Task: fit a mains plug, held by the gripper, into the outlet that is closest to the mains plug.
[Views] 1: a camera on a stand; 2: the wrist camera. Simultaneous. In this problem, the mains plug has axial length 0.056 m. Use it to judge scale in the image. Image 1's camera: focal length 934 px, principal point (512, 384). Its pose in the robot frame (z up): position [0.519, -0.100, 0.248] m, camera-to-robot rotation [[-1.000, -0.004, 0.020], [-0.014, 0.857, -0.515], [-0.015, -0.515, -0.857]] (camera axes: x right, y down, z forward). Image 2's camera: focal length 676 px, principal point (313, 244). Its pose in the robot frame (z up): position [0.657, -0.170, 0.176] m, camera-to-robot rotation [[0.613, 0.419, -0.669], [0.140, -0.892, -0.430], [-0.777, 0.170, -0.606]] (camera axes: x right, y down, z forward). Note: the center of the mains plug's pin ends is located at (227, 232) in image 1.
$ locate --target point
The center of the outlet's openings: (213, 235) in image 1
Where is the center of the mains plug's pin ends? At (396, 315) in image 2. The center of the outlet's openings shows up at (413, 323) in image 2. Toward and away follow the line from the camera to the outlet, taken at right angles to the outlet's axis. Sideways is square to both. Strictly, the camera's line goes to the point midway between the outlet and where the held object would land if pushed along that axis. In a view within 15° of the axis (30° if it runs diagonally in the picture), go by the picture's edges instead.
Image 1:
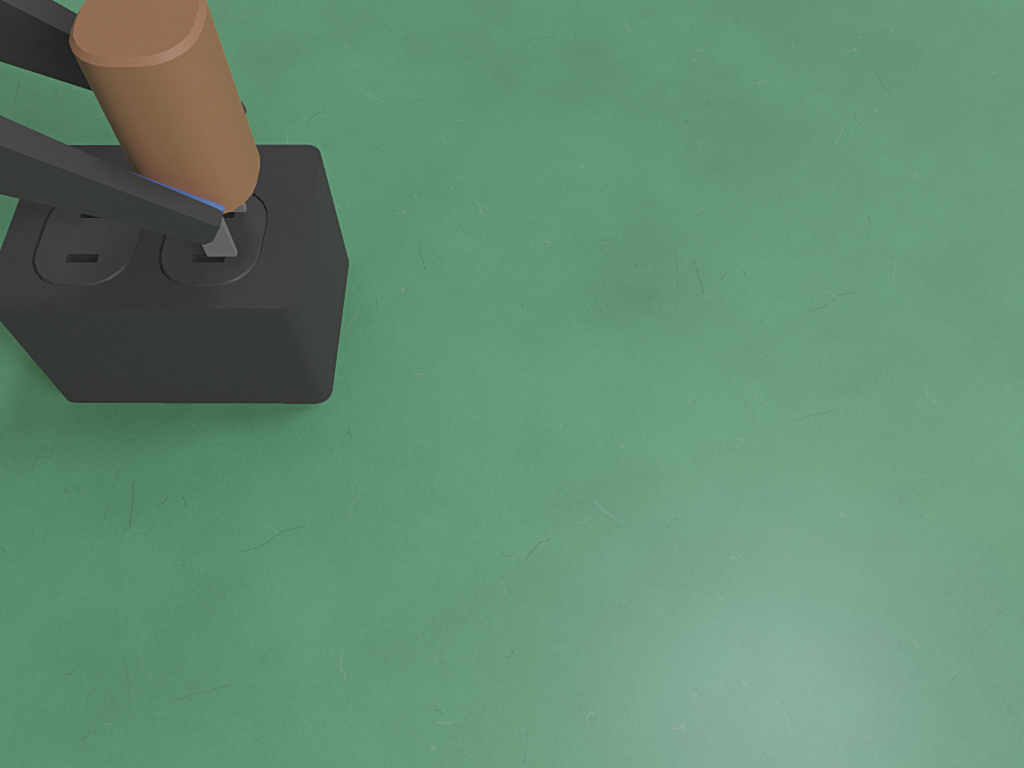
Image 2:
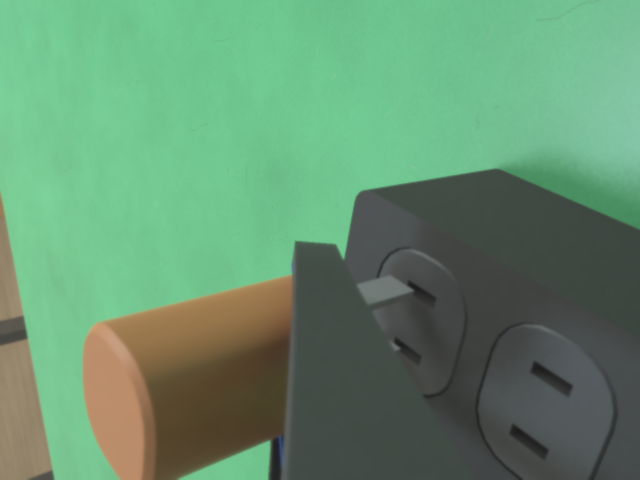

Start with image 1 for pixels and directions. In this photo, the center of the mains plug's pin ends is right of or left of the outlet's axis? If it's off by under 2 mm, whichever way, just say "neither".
Right

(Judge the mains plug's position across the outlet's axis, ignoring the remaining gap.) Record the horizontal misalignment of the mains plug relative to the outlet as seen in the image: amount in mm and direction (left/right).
3.1 mm right

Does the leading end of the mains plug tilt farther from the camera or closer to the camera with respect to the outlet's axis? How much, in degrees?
0 deg

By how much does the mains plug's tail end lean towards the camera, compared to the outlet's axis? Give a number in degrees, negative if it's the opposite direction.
0

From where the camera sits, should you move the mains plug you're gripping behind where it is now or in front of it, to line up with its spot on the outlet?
Behind
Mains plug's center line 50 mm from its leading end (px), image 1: (149, 46)
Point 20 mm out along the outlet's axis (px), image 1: (185, 172)
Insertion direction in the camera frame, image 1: [0.02, 0.52, 0.86]
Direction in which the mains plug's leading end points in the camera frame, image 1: [0.02, 0.52, 0.86]
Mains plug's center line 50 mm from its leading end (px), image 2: (152, 395)
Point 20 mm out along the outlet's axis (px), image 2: (332, 351)
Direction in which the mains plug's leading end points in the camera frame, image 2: [0.78, -0.17, 0.61]
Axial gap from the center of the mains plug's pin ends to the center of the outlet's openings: 1.3 mm
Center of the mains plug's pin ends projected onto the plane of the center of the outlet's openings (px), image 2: (400, 313)
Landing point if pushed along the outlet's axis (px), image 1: (229, 236)

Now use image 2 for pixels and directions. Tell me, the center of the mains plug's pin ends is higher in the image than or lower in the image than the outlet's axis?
Higher

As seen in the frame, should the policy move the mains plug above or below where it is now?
Below
